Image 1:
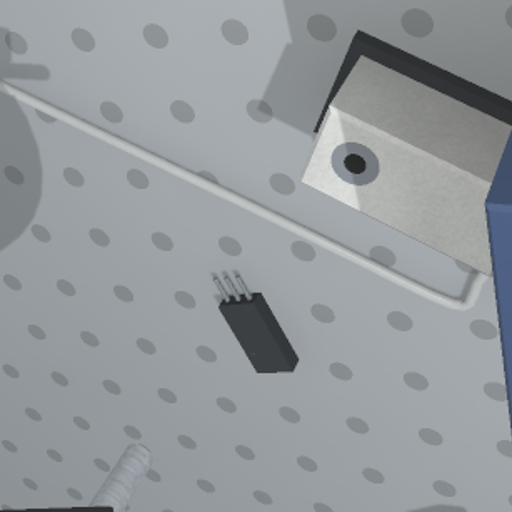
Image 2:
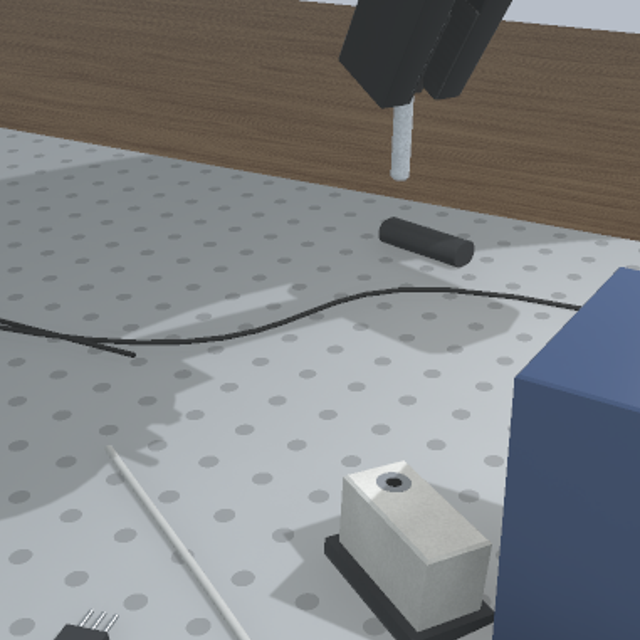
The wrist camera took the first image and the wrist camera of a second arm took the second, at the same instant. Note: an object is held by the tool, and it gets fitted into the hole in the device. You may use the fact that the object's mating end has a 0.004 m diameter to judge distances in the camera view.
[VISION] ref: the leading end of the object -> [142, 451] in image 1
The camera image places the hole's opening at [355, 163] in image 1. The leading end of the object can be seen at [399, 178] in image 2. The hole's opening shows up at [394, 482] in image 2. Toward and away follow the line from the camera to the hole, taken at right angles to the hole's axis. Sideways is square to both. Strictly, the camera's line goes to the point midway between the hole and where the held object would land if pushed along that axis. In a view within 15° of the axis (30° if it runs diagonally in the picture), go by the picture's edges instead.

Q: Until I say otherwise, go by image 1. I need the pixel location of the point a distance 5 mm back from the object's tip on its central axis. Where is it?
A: [123, 480]
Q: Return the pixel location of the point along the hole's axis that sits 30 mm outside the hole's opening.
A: [303, 258]
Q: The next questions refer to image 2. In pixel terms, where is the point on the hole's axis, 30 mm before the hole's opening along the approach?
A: [404, 379]
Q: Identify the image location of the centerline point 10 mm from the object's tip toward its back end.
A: [402, 130]
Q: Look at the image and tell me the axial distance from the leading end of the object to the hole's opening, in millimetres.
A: 76.0 mm
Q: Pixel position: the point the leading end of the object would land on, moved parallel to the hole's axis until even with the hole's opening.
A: [374, 471]
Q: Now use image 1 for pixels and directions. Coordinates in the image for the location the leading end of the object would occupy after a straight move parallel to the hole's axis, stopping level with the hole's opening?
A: [319, 157]
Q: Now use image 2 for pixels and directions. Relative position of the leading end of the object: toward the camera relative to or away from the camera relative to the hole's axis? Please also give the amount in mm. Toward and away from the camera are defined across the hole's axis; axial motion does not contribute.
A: away, 4.2 mm
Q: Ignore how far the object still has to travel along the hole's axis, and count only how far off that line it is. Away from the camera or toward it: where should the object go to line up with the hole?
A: Toward it
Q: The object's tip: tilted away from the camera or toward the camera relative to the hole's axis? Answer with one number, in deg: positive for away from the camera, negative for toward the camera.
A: 0
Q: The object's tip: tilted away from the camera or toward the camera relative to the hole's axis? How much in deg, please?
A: 0°
